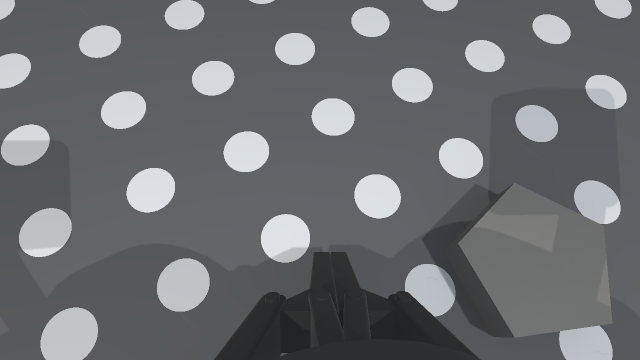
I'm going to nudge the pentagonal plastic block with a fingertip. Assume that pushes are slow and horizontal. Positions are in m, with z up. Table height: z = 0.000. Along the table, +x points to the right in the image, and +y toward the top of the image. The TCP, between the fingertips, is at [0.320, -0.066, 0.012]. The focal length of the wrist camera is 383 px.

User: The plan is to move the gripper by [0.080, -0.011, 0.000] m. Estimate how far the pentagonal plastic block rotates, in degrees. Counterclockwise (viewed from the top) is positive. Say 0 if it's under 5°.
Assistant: 18
